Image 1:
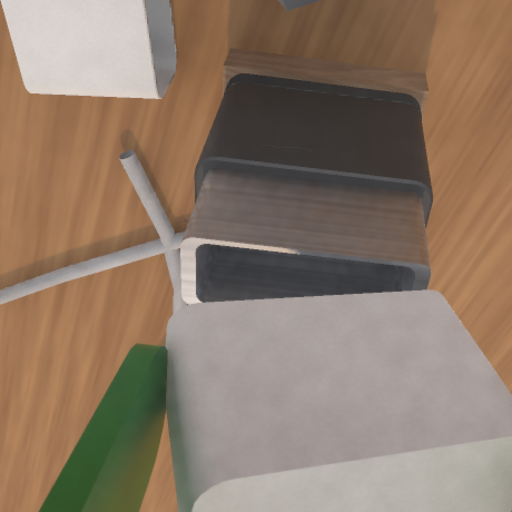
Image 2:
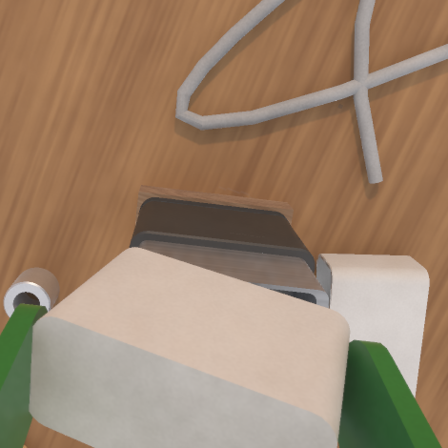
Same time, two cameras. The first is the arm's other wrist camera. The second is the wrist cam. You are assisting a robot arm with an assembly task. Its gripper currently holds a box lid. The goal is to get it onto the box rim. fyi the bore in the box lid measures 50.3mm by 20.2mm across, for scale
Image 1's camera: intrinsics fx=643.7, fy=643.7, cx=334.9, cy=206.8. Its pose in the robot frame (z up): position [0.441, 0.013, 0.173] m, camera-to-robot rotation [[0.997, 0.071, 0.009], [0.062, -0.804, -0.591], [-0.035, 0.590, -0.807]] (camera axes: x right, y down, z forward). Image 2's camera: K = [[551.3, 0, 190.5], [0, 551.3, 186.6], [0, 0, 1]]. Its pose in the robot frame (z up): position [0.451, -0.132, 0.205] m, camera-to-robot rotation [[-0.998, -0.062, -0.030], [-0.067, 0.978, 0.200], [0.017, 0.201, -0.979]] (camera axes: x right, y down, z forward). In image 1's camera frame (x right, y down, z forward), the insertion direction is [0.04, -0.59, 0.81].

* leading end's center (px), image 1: [310, 342]
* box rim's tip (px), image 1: [303, 285]
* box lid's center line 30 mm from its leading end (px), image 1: [365, 480]
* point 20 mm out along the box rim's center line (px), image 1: [294, 365]
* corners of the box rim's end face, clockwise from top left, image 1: [179, 236], [433, 265], [415, 330], [181, 304]
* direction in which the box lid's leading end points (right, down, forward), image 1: [-0.30, -0.52, 0.80]
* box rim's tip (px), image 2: [226, 315]
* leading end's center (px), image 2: [221, 322]
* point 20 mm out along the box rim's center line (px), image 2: [234, 356]
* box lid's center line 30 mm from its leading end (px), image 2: [174, 403]
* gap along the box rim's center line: 11.5 mm
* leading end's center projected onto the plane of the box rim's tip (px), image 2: [218, 301]
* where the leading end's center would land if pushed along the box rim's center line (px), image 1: [314, 299]

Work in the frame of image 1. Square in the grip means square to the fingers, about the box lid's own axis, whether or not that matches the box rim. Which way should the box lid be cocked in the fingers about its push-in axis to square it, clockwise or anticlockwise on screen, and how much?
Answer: anticlockwise, 3°

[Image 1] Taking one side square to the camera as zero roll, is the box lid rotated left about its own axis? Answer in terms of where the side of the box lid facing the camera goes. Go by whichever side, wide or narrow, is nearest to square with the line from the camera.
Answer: no

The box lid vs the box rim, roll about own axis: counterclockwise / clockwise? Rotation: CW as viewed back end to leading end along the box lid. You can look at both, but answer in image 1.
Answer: clockwise

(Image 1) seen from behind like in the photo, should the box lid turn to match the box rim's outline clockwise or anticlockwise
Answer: anticlockwise

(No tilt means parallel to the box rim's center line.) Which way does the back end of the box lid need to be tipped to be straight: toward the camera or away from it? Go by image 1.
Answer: The back end needs to be tipped away from the camera.

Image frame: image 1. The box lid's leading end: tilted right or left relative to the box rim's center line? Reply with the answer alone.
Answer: left

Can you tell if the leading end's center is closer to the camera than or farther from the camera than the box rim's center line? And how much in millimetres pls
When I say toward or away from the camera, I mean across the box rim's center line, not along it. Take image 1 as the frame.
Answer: farther, 3.5 mm

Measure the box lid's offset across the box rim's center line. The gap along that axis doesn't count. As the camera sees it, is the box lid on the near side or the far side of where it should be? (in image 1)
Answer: the far side

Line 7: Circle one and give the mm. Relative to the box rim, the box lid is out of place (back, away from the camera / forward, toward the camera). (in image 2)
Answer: Forward, toward the camera, 4.0 mm

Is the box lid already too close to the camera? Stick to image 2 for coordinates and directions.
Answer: Yes
